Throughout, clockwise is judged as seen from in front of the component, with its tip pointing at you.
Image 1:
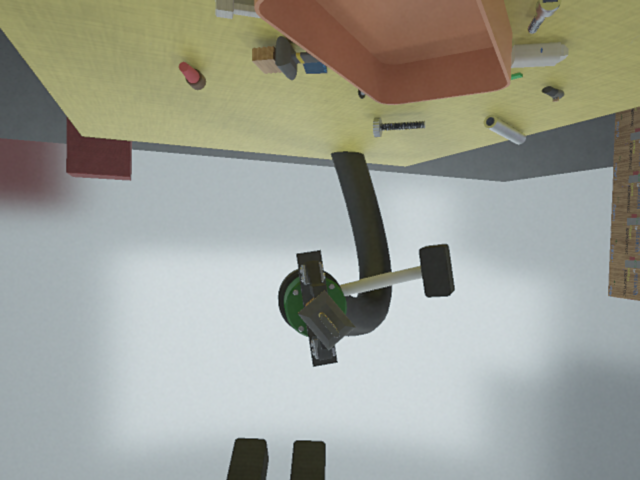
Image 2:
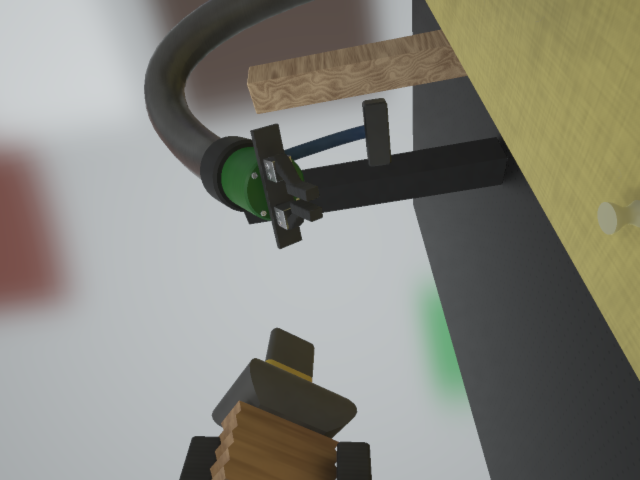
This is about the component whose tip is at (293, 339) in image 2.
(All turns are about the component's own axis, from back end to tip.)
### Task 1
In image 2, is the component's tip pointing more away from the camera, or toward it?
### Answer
Away

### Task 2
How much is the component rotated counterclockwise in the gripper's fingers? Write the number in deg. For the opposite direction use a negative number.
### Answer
31

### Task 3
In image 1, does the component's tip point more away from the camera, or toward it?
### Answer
Toward
